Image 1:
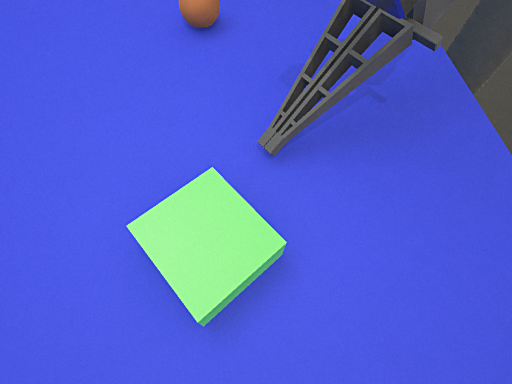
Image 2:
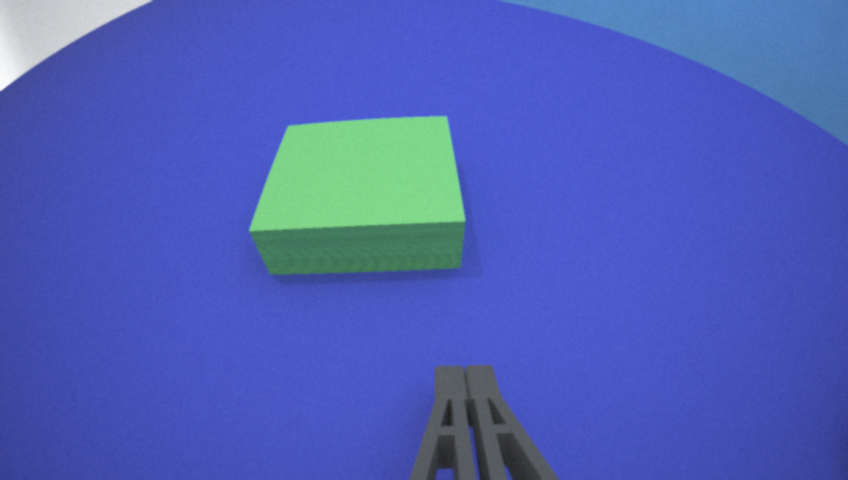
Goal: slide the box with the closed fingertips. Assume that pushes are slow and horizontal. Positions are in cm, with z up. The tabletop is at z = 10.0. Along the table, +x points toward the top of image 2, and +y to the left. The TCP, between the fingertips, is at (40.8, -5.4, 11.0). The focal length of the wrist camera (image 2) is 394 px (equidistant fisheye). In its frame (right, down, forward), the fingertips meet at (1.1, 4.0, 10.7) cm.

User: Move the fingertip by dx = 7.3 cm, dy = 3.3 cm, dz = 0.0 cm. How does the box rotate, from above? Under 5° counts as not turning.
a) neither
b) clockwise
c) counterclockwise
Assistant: a
